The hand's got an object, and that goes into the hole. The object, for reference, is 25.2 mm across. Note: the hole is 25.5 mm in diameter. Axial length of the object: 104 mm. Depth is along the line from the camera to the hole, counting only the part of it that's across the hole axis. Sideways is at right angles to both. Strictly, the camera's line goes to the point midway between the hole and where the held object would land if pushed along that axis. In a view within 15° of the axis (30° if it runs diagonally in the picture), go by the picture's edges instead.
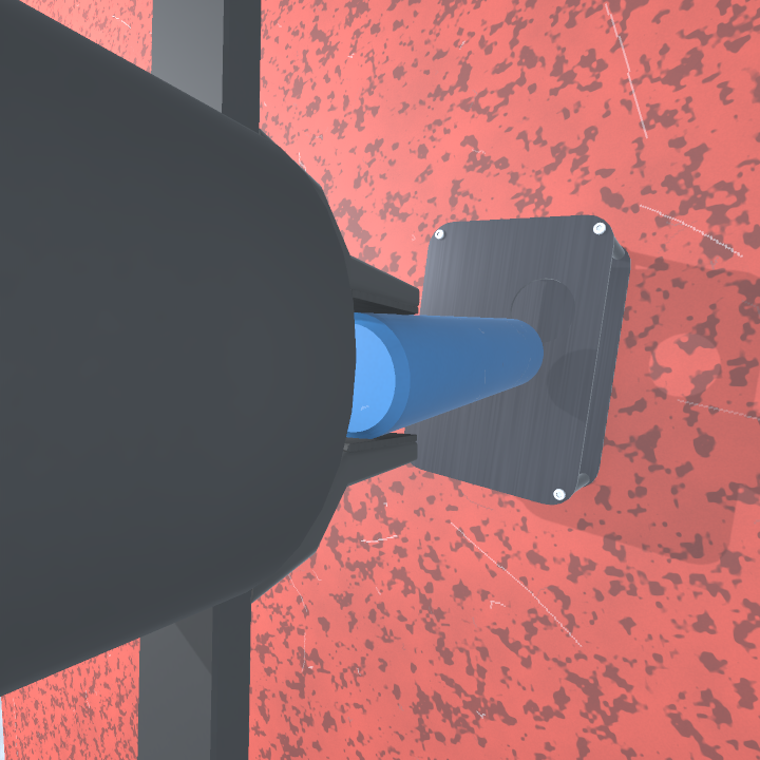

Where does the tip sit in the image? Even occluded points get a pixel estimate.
[510, 352]
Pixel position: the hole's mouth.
[541, 310]
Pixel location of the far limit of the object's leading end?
[484, 344]
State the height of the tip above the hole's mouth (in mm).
16.8
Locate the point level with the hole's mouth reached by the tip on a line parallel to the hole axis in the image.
[525, 355]
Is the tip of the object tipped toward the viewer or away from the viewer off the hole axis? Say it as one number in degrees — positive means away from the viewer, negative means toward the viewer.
5
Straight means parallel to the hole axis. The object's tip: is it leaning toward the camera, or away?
away
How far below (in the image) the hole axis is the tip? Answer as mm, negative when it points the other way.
18.6
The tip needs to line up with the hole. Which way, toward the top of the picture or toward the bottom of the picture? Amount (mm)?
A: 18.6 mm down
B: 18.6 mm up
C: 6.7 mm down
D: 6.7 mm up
B
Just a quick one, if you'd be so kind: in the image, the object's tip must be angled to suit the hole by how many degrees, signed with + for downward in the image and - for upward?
+5°
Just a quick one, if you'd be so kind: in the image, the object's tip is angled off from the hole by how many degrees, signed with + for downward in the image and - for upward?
-5°
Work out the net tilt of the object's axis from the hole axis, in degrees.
7
